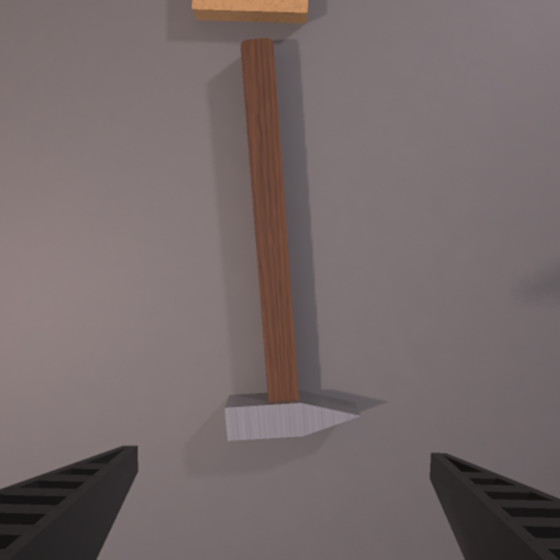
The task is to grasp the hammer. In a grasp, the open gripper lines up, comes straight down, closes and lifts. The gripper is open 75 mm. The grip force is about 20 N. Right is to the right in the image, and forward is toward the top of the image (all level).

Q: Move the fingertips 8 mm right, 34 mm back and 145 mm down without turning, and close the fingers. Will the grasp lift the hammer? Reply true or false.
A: true

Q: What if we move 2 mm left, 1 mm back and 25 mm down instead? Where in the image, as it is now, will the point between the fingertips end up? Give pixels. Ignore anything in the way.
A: (277, 423)

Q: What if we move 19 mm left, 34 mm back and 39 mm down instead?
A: (231, 493)

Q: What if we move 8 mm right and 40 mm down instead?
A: (307, 401)

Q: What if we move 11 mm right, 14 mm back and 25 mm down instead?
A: (317, 461)

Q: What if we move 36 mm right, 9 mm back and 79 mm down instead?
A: (365, 388)

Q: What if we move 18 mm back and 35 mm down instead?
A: (284, 459)

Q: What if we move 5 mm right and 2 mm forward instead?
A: (304, 453)

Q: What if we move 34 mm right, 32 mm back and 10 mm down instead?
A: (403, 551)
